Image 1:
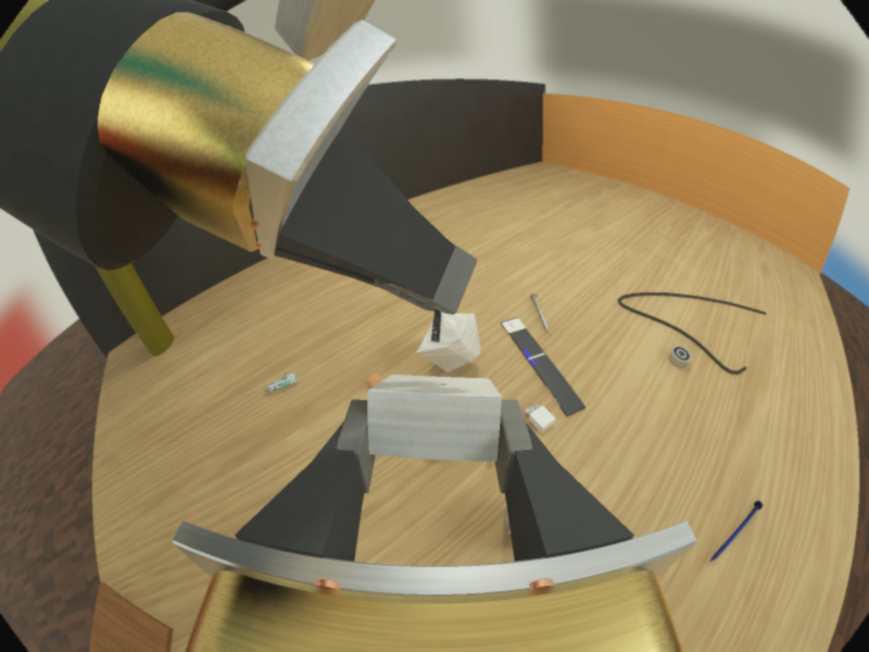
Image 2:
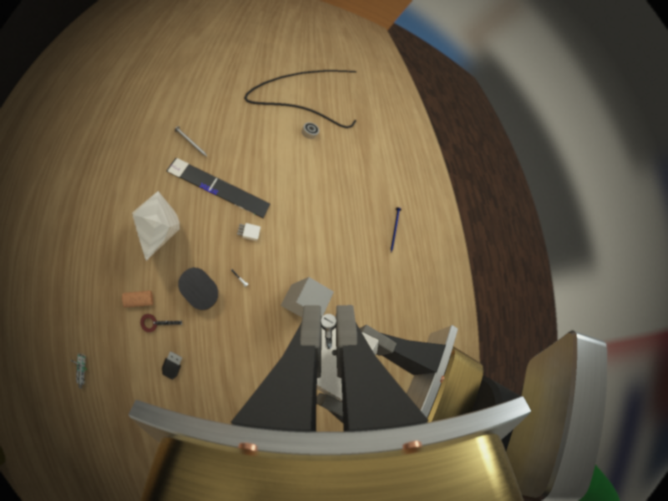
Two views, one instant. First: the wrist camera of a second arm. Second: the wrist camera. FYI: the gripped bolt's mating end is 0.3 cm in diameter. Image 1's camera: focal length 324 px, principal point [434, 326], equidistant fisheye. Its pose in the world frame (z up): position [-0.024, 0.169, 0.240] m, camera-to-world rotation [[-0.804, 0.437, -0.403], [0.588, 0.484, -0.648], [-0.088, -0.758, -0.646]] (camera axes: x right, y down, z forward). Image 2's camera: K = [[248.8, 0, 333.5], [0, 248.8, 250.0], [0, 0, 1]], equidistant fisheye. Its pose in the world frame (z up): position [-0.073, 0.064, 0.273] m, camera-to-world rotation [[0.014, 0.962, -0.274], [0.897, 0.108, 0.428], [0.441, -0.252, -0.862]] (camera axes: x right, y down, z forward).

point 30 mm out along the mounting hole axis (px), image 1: [444, 282]
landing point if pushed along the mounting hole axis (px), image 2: [332, 355]
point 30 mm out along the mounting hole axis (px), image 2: [326, 324]

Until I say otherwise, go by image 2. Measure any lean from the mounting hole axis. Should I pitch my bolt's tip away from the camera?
No.

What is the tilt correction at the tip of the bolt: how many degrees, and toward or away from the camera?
2.1° toward the camera
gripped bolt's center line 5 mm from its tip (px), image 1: [436, 324]
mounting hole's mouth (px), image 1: [441, 384]
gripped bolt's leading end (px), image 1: [435, 341]
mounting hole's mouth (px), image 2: [334, 352]
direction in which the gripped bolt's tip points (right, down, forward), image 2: [-0.01, 0.69, 0.72]
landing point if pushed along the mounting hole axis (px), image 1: [433, 383]
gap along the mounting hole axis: 12.4 mm

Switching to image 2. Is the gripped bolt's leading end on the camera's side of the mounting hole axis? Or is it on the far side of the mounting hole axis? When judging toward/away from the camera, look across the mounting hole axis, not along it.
camera's side

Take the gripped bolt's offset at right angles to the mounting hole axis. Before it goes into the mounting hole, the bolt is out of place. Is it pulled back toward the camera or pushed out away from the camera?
Pulled back
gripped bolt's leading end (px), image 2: [328, 346]
